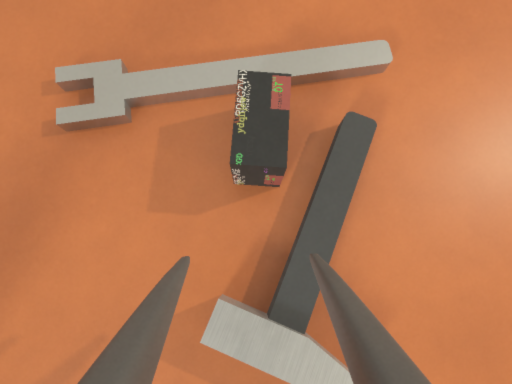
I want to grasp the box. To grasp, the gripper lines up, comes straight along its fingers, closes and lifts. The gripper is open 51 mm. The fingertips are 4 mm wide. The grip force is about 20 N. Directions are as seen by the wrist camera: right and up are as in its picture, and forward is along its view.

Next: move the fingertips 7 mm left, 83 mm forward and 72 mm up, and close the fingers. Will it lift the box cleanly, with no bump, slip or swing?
No
